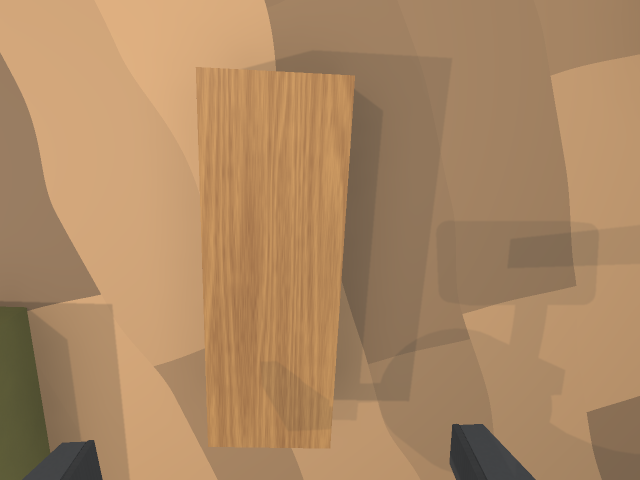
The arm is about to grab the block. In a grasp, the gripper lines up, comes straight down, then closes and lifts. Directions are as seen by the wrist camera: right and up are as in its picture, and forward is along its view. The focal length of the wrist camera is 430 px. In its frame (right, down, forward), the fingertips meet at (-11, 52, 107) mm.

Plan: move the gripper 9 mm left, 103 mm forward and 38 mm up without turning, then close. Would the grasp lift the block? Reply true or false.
true

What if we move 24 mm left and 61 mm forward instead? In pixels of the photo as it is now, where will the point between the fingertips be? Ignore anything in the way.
(230, 374)

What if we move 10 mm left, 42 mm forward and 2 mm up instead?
(259, 386)

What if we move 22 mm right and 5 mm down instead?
(366, 471)
